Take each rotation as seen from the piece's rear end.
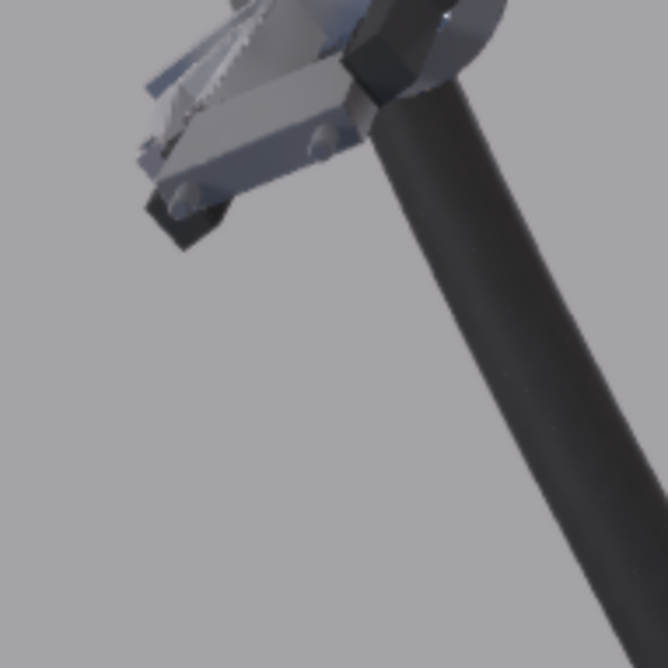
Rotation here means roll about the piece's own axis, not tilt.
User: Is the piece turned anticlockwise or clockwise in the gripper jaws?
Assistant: anticlockwise
